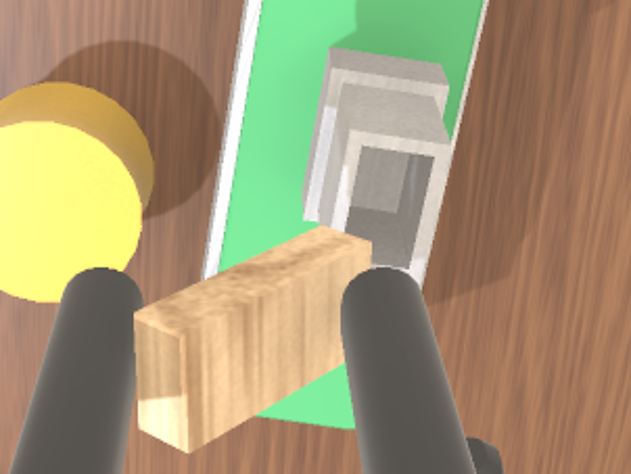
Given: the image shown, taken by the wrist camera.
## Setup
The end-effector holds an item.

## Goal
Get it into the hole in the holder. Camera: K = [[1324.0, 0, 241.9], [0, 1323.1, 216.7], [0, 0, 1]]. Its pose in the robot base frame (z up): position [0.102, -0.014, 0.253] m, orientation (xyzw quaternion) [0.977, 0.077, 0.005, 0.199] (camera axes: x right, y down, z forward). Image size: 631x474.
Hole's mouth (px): (385, 208)
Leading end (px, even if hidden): (347, 285)
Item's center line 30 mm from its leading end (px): (188, 369)
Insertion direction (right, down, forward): [0.02, -0.39, 0.92]
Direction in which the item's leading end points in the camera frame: [0.68, -0.29, 0.68]
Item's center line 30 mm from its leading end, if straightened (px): (360, 402)
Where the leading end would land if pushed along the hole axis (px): (342, 246)

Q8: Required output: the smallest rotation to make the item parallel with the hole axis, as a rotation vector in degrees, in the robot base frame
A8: [-7, 41, 0]

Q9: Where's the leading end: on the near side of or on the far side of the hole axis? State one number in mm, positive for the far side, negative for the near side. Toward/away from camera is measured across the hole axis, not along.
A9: 4.7

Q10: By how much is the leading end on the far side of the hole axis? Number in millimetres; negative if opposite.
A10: 4.7

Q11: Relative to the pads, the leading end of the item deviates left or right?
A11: Right

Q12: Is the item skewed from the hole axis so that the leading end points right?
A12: Yes

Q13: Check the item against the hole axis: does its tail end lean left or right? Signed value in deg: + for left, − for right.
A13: 41

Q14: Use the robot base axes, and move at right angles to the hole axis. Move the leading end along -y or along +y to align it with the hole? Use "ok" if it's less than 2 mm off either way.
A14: +y

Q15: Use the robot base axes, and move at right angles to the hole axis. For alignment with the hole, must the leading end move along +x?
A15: Yes

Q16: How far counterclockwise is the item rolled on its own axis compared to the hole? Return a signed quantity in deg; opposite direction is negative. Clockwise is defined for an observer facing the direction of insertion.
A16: 9

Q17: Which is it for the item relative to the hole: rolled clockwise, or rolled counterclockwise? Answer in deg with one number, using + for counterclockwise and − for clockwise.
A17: 9

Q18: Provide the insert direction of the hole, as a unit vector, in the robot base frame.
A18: [0.00, 0.00, -1.00]
